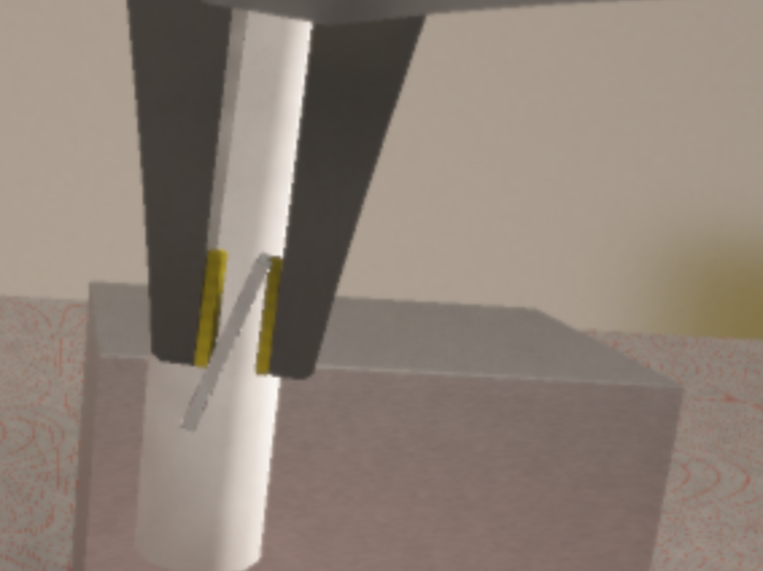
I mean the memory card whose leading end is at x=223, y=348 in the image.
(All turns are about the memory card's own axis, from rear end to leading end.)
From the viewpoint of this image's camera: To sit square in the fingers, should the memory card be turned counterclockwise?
Yes

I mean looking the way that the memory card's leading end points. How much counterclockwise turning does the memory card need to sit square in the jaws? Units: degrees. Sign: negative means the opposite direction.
-18

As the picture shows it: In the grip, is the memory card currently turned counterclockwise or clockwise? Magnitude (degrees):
Clockwise, 18°

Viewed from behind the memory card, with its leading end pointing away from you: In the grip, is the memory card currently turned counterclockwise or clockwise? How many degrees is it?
Counterclockwise, 18°
